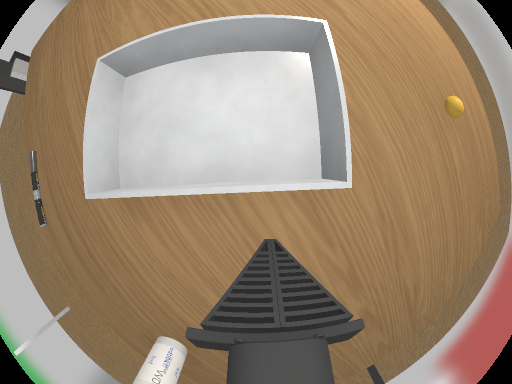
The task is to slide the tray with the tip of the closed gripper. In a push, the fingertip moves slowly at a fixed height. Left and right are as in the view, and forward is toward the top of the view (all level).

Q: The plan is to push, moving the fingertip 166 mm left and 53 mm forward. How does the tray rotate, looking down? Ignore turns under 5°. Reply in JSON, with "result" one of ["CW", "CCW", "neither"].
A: {"result": "CW"}
